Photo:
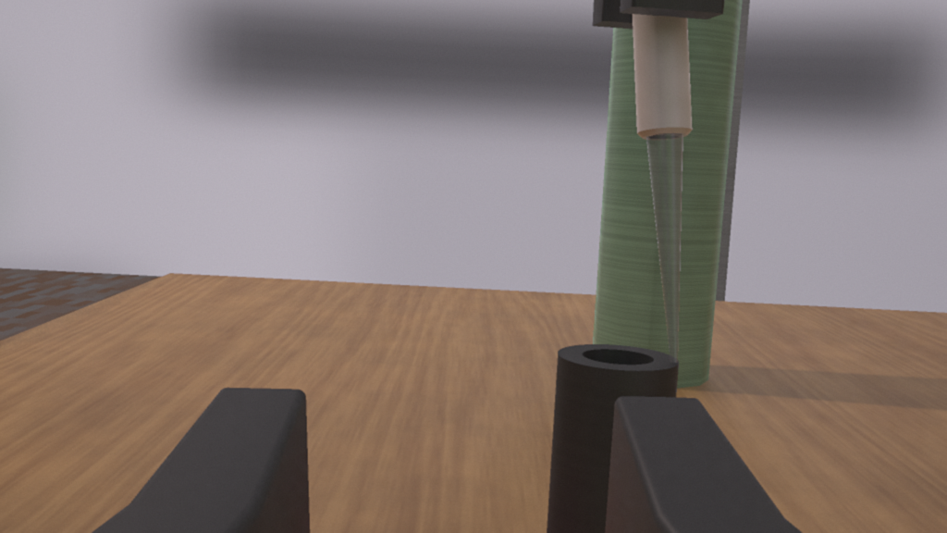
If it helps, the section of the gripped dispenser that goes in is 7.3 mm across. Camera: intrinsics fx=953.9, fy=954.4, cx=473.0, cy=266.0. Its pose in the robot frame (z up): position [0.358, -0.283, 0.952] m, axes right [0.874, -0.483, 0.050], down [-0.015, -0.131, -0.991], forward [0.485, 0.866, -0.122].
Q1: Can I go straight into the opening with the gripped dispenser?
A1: No. Tilt the gripped dispenser's rear end 6° right and 7° toward the camera, pivoting on its tip. Move the gripped dispenser 11 mm left. Then push it straight in.
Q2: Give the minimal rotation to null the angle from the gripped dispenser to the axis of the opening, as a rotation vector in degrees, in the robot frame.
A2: [10, 0, 0]
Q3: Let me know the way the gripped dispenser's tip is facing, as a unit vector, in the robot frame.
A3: [0.01, -0.17, -0.99]
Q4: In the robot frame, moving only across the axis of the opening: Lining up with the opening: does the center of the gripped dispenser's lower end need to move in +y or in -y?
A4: +y
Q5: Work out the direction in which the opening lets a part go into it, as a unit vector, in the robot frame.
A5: [0.00, 0.00, -1.00]
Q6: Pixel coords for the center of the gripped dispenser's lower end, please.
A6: (674,362)
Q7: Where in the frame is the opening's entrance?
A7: (617,356)
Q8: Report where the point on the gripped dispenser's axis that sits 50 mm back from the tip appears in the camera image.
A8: (663,116)
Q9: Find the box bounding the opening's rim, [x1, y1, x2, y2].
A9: [581, 349, 654, 364]
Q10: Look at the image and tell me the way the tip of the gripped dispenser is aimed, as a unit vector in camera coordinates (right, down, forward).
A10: [0.04, 1.00, -0.02]
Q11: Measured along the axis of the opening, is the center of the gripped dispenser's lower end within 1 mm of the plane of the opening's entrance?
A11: yes
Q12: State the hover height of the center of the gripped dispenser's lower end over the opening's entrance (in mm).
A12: 0 mm
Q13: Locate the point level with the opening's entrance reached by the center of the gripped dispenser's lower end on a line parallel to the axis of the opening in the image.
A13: (674,363)
